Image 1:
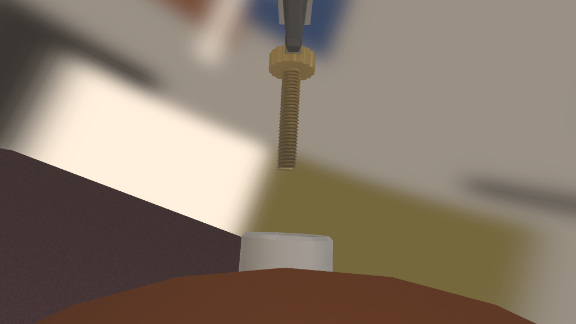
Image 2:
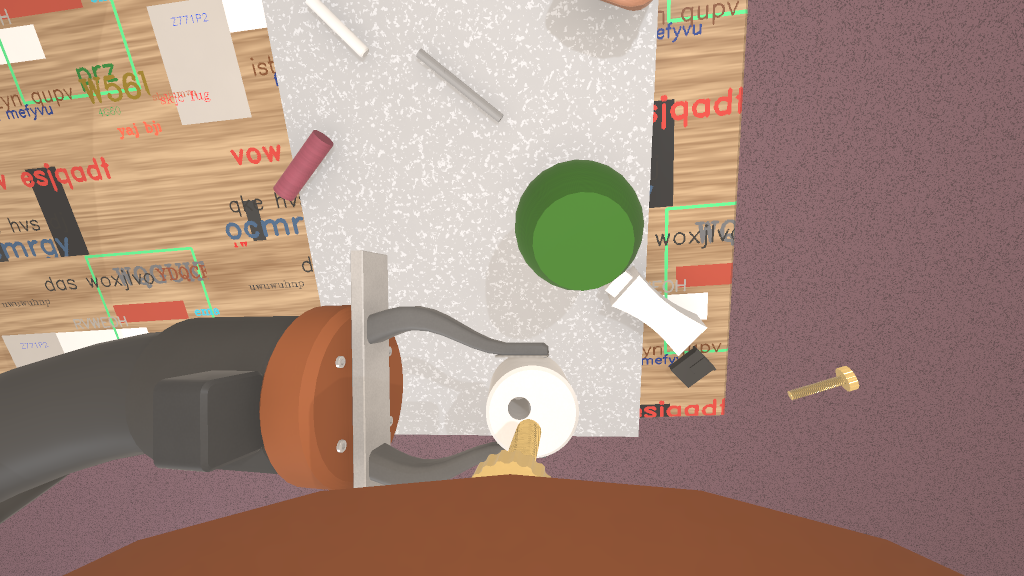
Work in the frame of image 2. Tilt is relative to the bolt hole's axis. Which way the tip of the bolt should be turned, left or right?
It should be turned to the left.

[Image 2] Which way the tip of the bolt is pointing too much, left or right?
It points too much to the right.

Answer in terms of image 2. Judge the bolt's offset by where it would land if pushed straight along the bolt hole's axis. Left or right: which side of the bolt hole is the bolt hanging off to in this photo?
right

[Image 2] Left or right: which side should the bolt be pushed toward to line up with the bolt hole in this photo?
left
